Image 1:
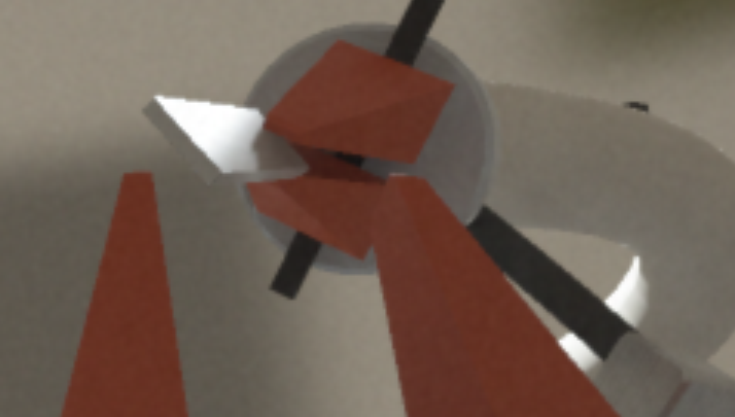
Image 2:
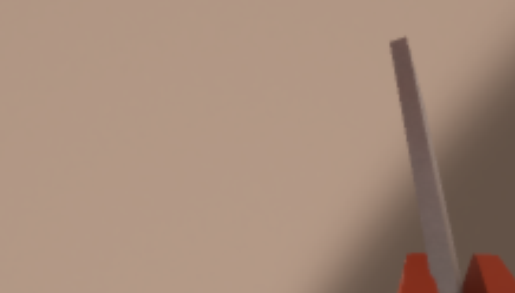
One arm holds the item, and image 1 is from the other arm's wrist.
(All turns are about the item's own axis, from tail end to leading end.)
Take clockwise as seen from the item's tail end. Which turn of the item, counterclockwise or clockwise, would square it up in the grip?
Clockwise
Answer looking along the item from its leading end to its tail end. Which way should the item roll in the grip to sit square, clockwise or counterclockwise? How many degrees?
22° counterclockwise
